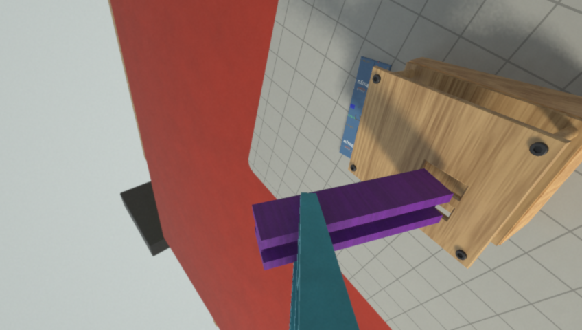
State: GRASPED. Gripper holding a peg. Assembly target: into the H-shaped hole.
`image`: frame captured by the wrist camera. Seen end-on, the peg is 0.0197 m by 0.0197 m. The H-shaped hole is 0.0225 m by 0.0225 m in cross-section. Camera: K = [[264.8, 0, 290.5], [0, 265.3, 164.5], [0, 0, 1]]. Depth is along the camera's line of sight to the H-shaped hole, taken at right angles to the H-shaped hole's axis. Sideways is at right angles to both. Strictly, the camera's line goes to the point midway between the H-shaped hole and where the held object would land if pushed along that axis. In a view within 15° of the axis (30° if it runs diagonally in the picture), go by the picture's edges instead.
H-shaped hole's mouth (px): (435, 190)
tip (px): (431, 195)
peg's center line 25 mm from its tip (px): (388, 205)
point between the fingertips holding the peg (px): (305, 214)
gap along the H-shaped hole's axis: 5.0 mm
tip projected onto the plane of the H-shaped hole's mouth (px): (437, 192)

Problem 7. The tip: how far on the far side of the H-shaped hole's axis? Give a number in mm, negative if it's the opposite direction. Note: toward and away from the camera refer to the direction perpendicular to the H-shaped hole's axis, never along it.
-0.4

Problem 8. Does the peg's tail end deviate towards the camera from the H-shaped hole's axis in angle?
no

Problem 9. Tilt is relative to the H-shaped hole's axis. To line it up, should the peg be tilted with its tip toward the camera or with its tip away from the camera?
Tilt it 10° with its tip away from the camera.
